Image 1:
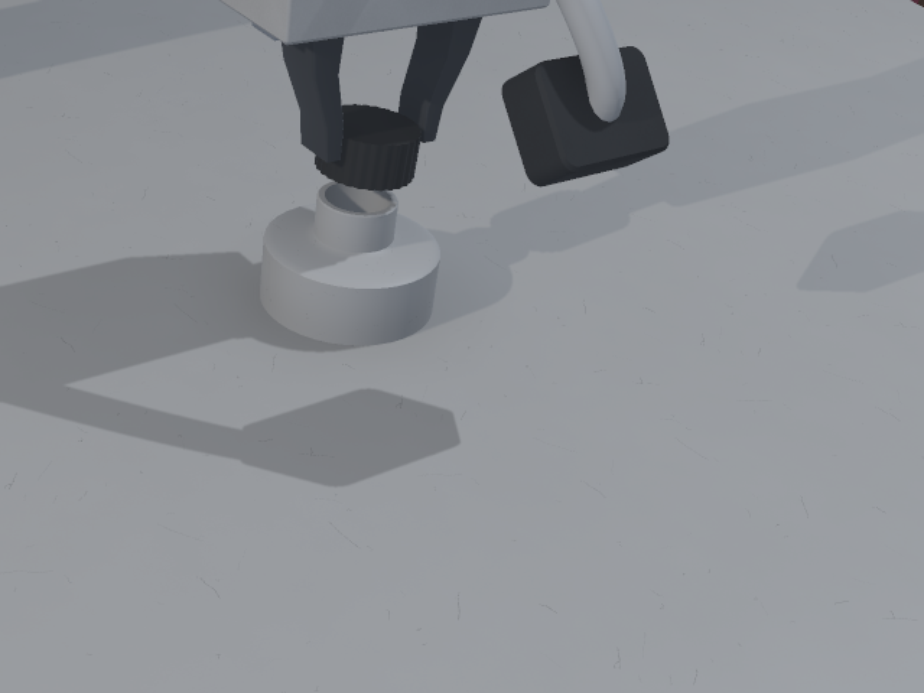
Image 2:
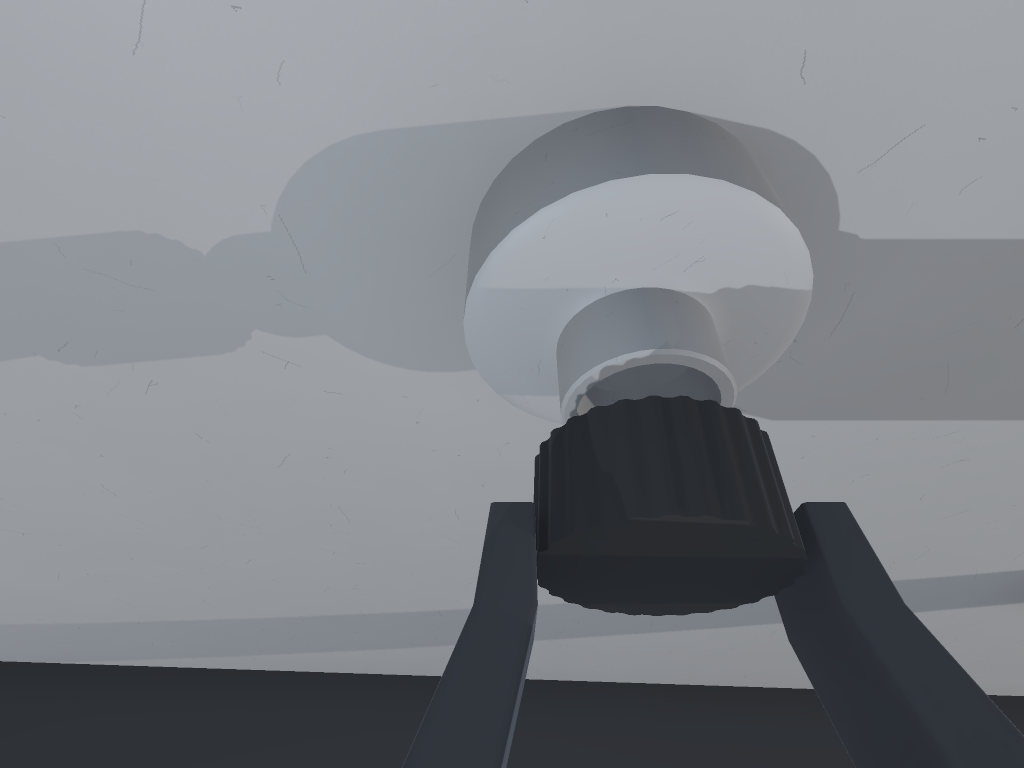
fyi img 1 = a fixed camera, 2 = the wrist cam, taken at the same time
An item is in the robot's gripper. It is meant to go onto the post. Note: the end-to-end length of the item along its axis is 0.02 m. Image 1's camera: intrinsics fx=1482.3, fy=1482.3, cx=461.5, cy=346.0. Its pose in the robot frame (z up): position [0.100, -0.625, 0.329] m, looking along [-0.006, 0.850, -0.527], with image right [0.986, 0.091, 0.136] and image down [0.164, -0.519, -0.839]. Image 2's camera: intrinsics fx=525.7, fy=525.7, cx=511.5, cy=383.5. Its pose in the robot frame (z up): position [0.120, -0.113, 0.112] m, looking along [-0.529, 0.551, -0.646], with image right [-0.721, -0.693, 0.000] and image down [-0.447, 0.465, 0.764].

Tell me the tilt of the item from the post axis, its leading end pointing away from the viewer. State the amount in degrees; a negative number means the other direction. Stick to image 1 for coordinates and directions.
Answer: -2

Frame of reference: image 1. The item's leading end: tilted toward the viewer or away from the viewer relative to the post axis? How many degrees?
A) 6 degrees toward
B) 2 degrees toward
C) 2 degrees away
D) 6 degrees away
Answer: B

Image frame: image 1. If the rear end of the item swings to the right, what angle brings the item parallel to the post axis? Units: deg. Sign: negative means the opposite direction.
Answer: -2

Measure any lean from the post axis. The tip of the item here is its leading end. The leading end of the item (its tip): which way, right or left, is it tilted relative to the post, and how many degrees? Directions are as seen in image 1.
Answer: Left, 2°

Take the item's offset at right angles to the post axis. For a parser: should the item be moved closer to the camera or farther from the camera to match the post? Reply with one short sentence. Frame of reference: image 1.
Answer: It should be moved closer to the camera.

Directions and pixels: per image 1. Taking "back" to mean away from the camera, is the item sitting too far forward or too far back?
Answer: too far back

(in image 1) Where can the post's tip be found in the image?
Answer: (358, 197)

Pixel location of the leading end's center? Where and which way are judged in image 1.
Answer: (364, 168)

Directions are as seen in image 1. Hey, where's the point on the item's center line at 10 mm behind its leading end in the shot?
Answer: (367, 146)

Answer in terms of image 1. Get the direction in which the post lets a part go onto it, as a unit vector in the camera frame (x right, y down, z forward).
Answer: [-0.14, 0.84, 0.53]

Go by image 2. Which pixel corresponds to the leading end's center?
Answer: (648, 467)

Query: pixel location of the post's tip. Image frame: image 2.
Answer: (647, 411)

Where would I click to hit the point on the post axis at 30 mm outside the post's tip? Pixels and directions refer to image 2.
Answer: (678, 560)

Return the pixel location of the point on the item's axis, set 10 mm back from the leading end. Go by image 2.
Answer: (655, 517)

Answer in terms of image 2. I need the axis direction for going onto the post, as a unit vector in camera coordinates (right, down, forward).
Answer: [0.00, -0.76, 0.65]

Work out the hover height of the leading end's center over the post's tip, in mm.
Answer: 13

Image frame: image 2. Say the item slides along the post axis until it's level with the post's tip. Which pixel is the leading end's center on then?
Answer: (637, 411)

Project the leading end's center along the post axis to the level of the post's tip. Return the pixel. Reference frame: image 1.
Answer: (361, 195)
